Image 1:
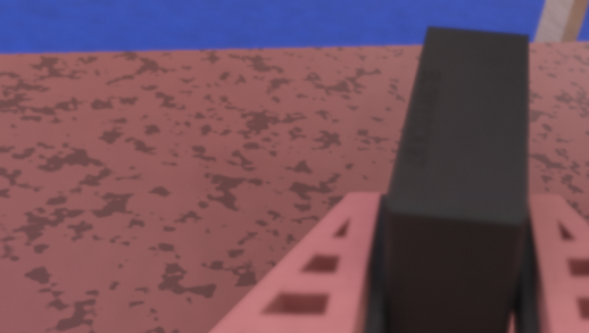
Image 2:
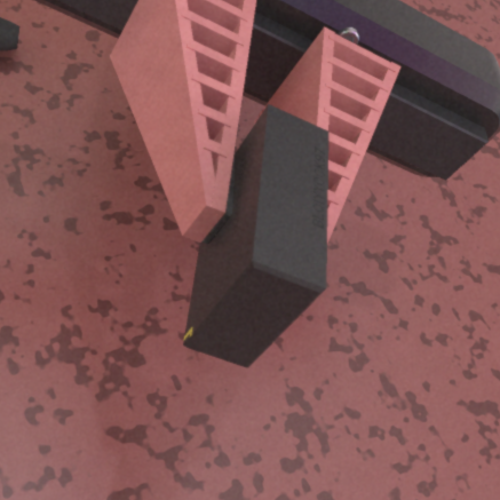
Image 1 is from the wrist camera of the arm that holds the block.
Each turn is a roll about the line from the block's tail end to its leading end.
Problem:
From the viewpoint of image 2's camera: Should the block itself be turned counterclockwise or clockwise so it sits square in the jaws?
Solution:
clockwise
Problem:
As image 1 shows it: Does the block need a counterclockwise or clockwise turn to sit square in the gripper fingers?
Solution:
counterclockwise
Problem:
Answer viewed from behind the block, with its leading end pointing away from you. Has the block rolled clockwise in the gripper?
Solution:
yes
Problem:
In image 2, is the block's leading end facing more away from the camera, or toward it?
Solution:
toward
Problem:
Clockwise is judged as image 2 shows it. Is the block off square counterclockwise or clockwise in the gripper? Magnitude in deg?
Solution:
3° counterclockwise
